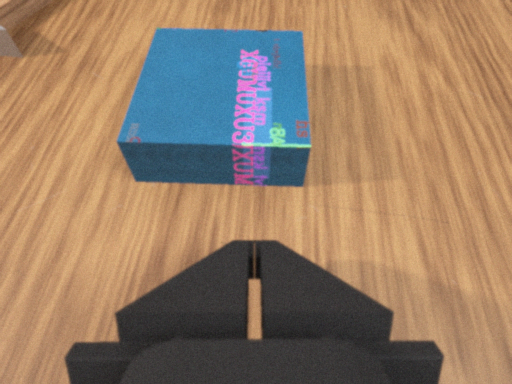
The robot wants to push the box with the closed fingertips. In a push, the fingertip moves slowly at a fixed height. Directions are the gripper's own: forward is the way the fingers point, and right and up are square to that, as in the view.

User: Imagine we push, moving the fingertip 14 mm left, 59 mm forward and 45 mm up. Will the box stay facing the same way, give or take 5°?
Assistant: Yes

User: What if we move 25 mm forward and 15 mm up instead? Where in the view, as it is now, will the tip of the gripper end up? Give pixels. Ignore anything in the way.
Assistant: (254, 198)

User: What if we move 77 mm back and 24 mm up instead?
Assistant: (254, 324)

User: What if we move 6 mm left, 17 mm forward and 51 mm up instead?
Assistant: (240, 128)

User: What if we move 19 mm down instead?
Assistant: (254, 289)

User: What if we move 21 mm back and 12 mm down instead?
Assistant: (254, 304)

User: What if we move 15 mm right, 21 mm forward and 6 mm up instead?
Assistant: (284, 219)

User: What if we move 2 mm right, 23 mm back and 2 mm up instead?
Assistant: (261, 274)
